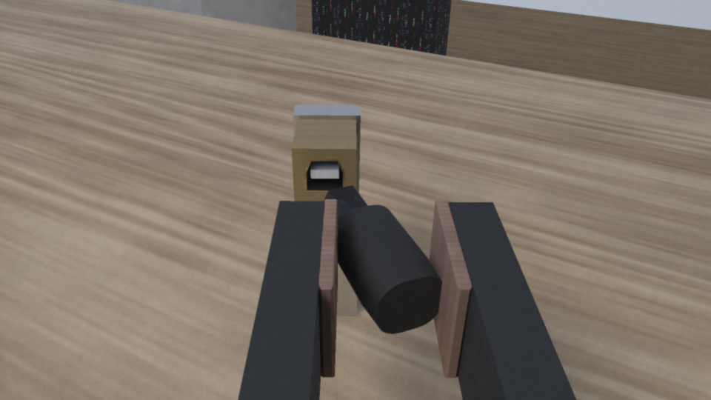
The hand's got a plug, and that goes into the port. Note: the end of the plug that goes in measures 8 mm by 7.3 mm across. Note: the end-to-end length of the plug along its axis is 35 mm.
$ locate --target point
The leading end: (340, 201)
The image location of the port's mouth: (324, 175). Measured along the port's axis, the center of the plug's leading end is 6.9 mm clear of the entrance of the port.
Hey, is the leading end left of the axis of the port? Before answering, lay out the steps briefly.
Leading end at (340, 201), port at (324, 175)
Gap along the axis ≈ 6.9 mm
Pushed straight in, it lands at (340, 185)
Its miss has a component of 16.5 px right
Scale that way ≈ 4.38 px/mm
Offset = 16.5 / 4.38 = 3.8 mm
Answer: no

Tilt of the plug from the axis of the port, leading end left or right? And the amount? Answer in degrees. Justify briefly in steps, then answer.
Leading end at (340, 201)
30 mm back along its center line: (398, 287)
If it were straight, that would be at (337, 292)
The difference has a component of 61.8 px right
At about 5.72 px/mm, that's 61.8 / 5.72 = 10.8 mm
Its back end leans asin(10.8 / 30) = 21° that way, so its leading end points left
Answer: left, 21°

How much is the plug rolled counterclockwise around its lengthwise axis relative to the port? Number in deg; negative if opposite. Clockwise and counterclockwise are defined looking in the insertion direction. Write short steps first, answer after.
Across its leading end, its midline runs from (322, 204) to (357, 197)
Matched to the port, that would run from (322, 204) to (357, 197)
So it's rolled about 0°
Answer: 0

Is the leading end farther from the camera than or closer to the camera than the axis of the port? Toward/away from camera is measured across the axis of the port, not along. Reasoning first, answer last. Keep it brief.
Leading end at (340, 201), port at (324, 175)
Gap along the axis ≈ 6.9 mm
Pushed straight in, it lands at (340, 185)
Its miss has a component of 8.5 px farther from the camera
Scale that way ≈ 3.81 px/mm
Offset = 8.5 / 3.81 = 2.2 mm
Answer: farther

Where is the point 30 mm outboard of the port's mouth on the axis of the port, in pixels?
(318, 256)

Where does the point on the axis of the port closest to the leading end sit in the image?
(323, 191)

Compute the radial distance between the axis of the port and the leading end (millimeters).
4.4 mm
